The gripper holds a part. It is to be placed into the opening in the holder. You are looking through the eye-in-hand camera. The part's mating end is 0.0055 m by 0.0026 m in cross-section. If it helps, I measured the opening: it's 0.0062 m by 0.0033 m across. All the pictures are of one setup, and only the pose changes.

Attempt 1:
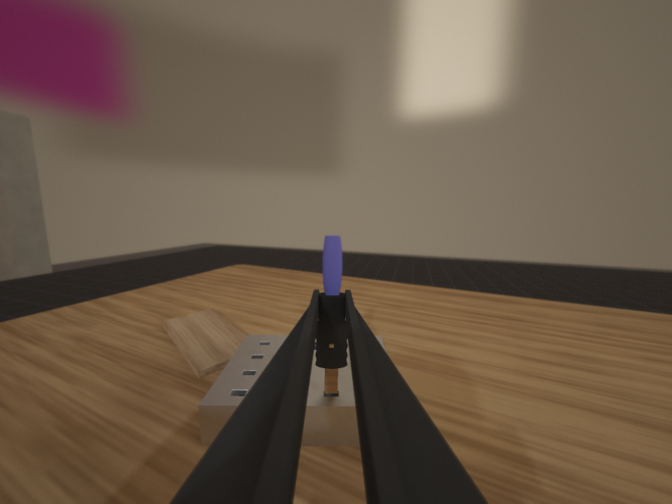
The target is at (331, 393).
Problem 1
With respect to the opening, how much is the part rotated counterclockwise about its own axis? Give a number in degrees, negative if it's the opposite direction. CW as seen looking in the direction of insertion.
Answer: 0
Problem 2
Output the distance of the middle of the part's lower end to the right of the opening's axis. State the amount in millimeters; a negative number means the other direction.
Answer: 0.0
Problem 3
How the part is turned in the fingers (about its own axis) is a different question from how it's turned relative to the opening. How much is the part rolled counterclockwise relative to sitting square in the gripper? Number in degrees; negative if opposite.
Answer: 0
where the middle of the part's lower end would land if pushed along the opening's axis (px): (331, 393)

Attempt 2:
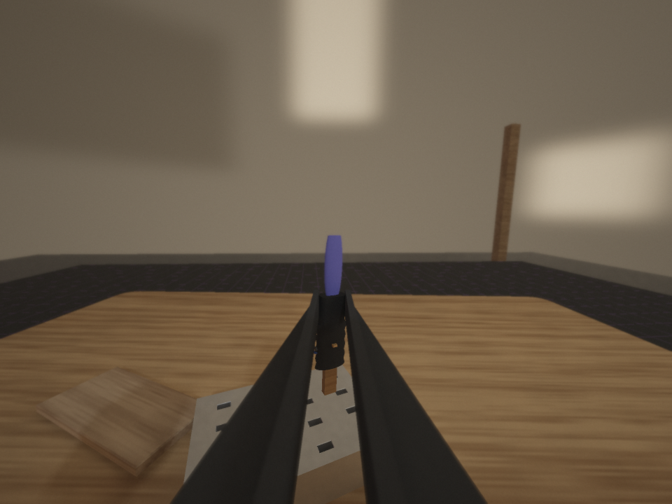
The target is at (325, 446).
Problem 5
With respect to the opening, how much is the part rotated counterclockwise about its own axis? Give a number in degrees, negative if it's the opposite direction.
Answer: 5
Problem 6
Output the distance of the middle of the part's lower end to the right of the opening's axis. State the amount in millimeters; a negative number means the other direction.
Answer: 1.2
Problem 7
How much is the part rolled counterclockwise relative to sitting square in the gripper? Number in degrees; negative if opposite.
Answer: 27
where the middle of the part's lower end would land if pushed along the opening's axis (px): (328, 438)

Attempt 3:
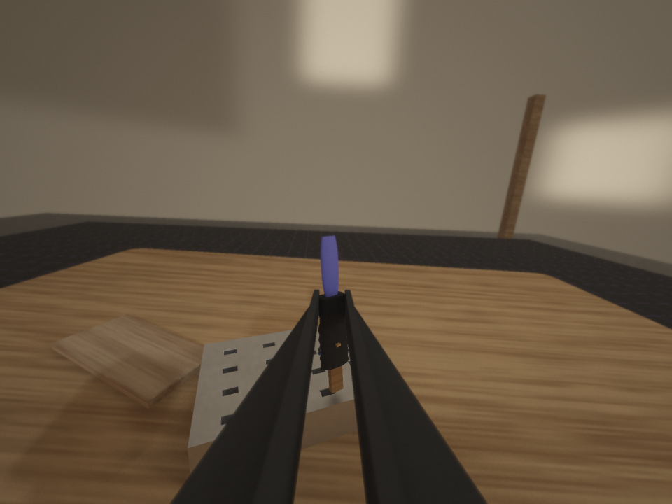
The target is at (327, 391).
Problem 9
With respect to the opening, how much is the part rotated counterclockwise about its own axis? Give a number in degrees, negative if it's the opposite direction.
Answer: 8
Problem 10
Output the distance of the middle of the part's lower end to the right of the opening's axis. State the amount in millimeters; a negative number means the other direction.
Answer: 3.5
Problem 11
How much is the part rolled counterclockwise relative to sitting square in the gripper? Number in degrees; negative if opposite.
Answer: 30
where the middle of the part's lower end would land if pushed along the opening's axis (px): (336, 393)

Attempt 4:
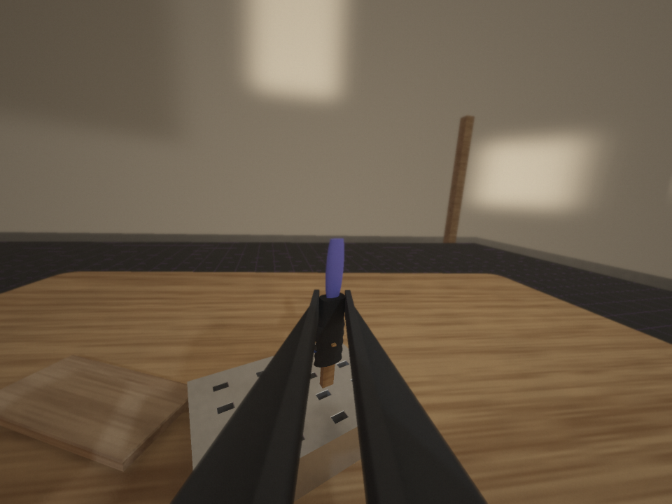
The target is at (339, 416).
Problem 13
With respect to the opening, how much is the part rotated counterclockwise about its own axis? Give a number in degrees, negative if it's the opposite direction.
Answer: -2
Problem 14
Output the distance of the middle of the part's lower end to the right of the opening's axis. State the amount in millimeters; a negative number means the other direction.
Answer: -6.3
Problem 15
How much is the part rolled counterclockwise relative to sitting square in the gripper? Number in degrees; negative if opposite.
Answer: 30
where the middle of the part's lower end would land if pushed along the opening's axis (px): (325, 397)

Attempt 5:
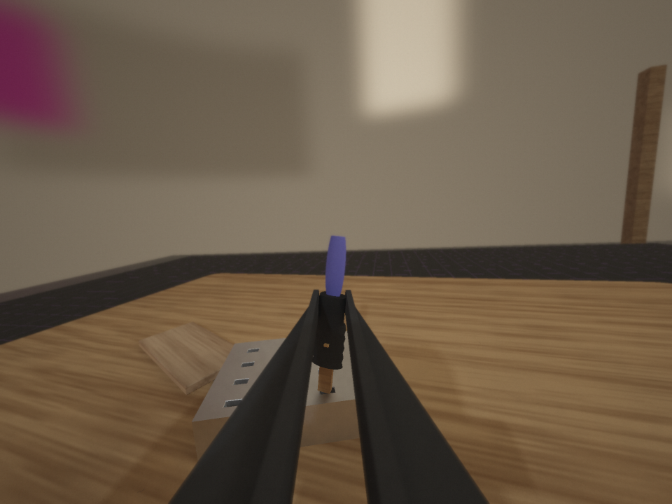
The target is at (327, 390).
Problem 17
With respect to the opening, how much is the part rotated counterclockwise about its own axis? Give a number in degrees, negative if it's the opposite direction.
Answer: -22
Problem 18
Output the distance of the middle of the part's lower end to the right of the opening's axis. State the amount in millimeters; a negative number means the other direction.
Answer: -1.1
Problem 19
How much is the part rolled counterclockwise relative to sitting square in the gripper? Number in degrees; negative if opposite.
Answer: -16
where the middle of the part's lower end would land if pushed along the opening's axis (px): (324, 391)

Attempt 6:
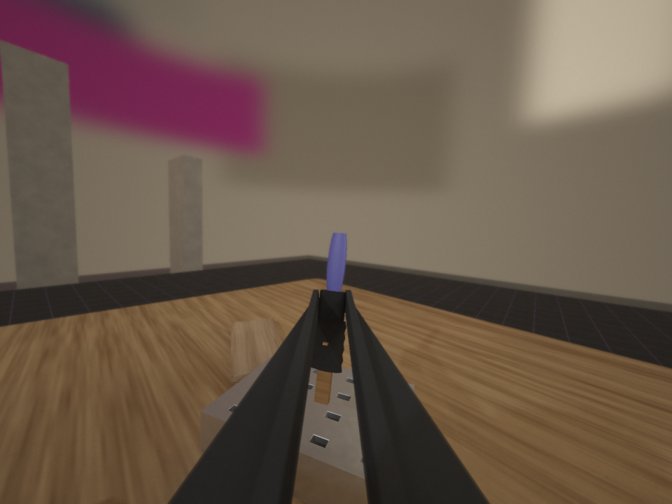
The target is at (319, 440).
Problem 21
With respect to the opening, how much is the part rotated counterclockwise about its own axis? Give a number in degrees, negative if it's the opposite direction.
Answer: 4
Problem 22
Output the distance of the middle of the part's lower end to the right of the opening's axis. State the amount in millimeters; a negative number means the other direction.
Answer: 0.6
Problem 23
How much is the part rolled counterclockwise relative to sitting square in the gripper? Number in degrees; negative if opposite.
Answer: -17
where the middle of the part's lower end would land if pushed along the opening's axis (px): (320, 432)
